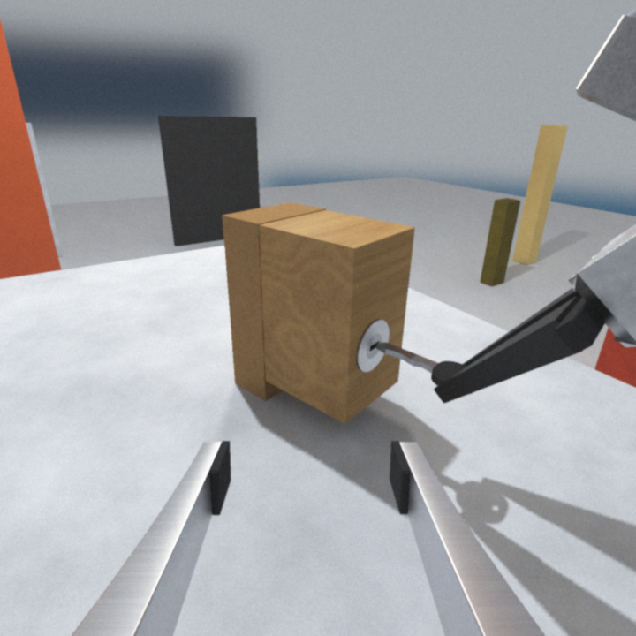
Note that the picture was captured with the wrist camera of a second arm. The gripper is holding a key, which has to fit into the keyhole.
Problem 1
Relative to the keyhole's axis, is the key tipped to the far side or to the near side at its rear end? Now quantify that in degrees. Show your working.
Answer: If it were straight, the key would be seen about 63° from end-on
It's seen about 65° from end-on
Its rear end leans 65 - 63 = 2° to the far side, so its leading end points to the near side
Answer: far side, 2°
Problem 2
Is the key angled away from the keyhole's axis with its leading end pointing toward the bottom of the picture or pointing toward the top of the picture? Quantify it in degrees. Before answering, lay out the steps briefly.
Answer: Leading end at [377, 345]
30 mm back along its center line: [432, 367]
If it were straight, that would be at [431, 366]
The difference has a component of 0.7 px toward the bottom of the picture
At about 2.15 px/mm, that's 0.7 / 2.15 = 0.3 mm
Its rear end leans asin(0.3 / 30) = 1° that way, so its leading end points toward the top of the picture
Answer: up, 1°
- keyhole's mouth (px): [374, 346]
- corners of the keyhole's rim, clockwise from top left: [369, 346], [378, 340], [378, 346], [369, 351]
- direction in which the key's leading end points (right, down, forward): [-0.78, -0.30, 0.54]
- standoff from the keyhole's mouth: 2.1 mm
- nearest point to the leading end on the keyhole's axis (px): [377, 347]
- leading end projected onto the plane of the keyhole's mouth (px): [374, 343]
